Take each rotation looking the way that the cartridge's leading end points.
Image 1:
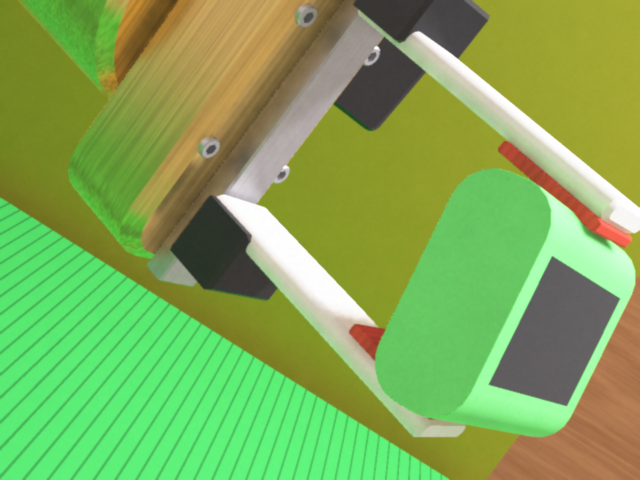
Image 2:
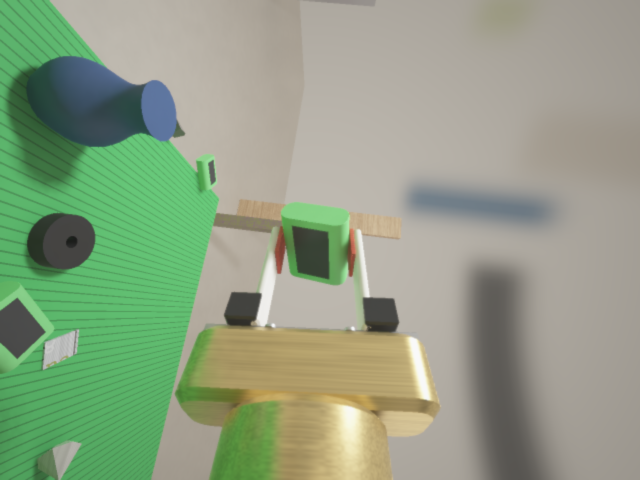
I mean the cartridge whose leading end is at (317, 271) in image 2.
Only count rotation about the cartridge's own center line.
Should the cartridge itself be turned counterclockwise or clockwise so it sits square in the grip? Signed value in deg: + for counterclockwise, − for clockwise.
17

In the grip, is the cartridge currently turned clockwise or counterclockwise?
Clockwise

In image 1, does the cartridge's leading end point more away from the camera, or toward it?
Toward
